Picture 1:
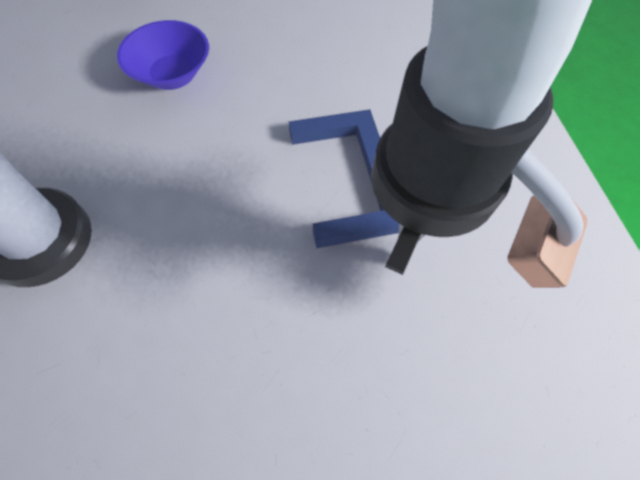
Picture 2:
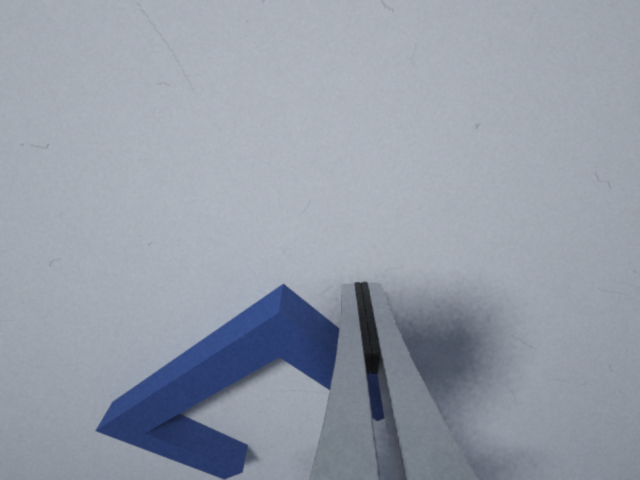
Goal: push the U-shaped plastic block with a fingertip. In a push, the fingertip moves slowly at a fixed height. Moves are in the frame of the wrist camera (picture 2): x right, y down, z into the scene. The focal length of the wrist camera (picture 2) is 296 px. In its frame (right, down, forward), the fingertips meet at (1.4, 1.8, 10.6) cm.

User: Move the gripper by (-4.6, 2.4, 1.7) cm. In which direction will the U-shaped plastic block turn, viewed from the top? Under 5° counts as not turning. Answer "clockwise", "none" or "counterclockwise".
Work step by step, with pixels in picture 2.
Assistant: The push goes from (360, 291) to (244, 342).
In picture 2, it goes mostly left.
The center of mass is at (227, 395).
The push's line passes above the center of mass.
Pushing left, above the center of mass, turns it counterclockwise.
Answer: counterclockwise

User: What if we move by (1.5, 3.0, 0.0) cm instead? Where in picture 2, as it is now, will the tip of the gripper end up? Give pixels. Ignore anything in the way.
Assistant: (402, 375)

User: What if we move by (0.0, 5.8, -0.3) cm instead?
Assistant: (361, 457)
